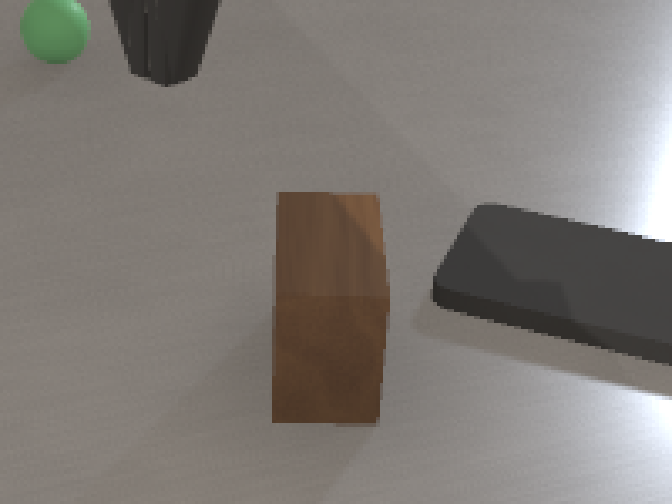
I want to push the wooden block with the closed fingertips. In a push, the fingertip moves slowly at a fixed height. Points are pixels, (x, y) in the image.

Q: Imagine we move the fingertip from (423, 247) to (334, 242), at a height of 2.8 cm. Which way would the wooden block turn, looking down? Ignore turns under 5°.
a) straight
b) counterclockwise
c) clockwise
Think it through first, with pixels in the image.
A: In the image, it goes mostly left.
The center of mass is at (326, 305). Projected to the push's height, it's at (327, 292).
The push's line passes above the center of mass.
Pushing left, above the center of mass, turns it counterclockwise.
Answer: b
